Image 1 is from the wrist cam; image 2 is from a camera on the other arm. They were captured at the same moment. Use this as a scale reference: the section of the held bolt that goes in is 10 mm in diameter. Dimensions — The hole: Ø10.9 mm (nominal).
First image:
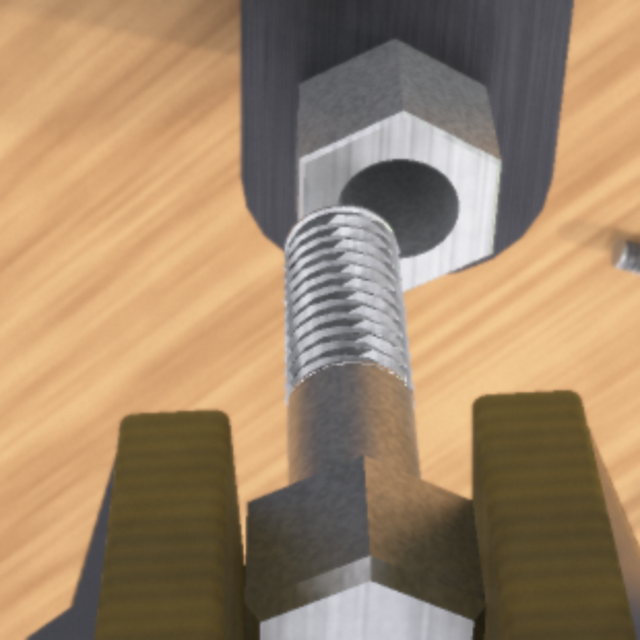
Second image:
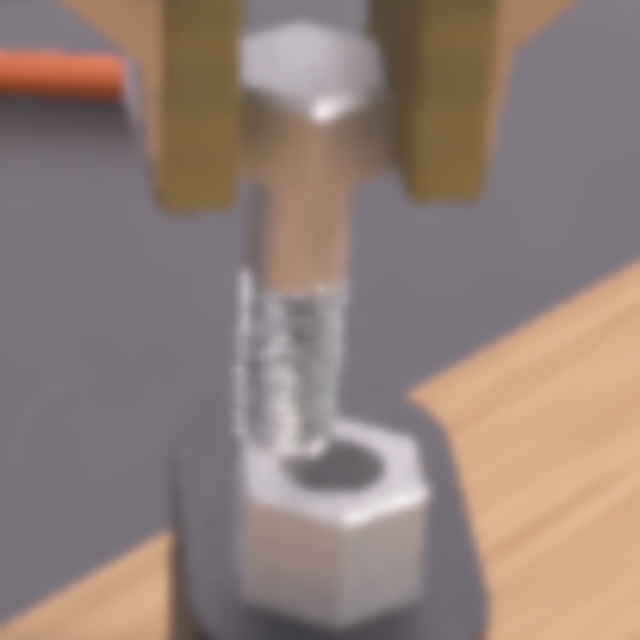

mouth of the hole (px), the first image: x=398, y=209
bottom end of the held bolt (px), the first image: x=341, y=246
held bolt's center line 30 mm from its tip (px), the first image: x=356, y=521
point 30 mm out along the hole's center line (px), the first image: x=424, y=453
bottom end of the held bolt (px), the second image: x=284, y=430
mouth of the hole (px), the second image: x=333, y=465
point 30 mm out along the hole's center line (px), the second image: x=349, y=201
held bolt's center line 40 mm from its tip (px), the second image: x=307, y=76
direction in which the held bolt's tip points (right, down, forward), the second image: [-0.04, 0.86, 0.51]
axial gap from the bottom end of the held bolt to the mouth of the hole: 4.6 mm
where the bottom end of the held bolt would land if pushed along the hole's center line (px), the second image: x=282, y=469
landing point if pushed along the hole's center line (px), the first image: x=339, y=215

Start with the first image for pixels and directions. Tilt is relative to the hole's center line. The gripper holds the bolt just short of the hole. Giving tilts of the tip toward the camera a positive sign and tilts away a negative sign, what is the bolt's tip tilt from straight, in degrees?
+3°

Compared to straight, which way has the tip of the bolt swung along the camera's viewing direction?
Toward the camera

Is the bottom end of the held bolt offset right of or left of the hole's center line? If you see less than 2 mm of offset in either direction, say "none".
left

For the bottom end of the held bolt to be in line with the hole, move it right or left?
right
